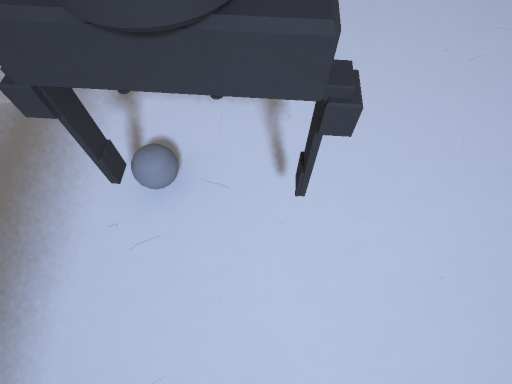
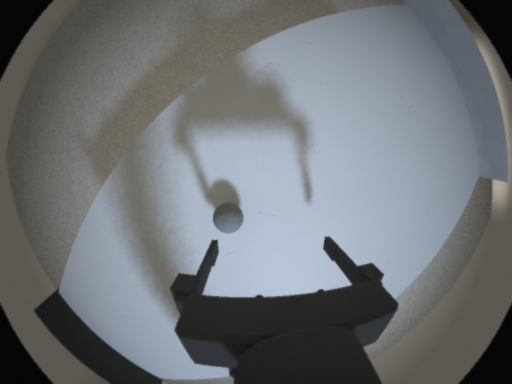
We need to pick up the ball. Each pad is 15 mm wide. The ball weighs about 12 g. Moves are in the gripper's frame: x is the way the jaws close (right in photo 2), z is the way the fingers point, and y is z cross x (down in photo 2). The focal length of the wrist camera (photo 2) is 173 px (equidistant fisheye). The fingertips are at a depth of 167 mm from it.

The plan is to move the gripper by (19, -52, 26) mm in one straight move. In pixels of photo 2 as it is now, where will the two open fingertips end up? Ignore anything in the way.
(237, 190) and (333, 189)

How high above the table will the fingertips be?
13 mm

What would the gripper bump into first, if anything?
The ball

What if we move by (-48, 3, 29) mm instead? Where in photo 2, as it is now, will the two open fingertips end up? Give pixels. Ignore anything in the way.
(184, 235) and (275, 236)

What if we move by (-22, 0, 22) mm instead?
(203, 236) and (299, 235)
